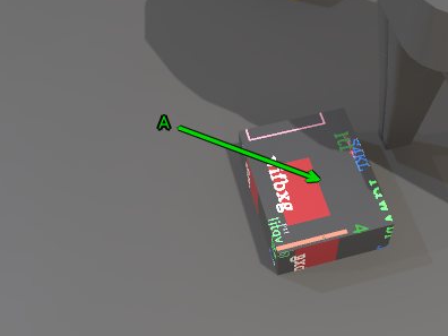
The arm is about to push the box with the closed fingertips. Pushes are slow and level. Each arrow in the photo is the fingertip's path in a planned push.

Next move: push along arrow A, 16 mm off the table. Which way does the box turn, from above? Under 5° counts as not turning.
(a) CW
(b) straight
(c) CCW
a
